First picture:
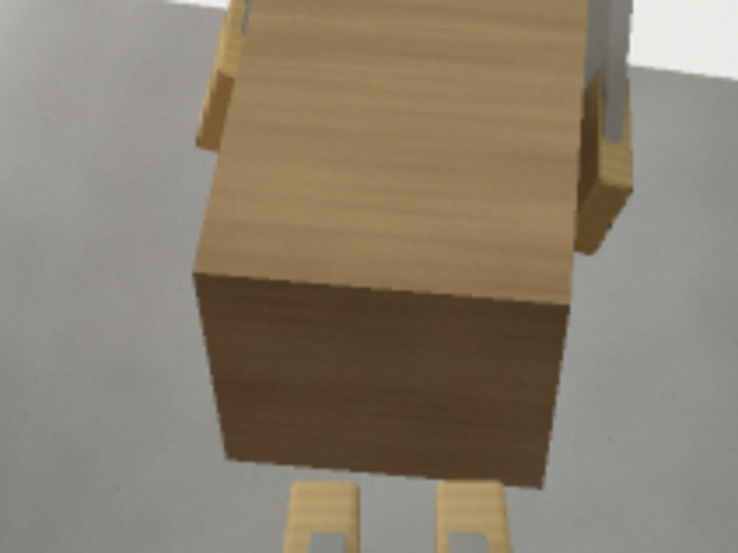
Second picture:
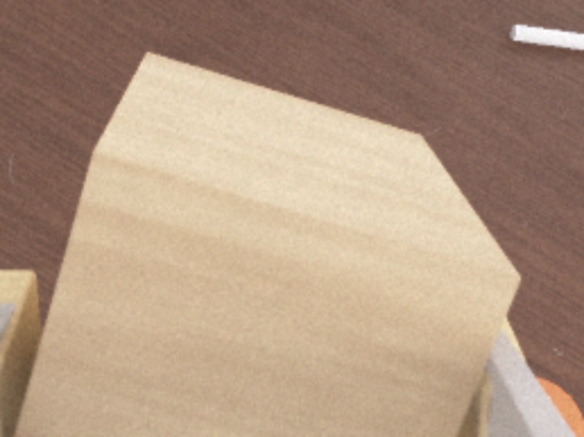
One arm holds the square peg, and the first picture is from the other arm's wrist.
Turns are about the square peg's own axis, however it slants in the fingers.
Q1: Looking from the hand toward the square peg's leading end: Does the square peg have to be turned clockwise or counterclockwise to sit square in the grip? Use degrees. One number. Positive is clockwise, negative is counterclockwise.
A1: -17

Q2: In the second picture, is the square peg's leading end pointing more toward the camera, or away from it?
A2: Away

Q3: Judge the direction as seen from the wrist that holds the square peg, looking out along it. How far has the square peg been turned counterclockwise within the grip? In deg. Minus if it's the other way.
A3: -17
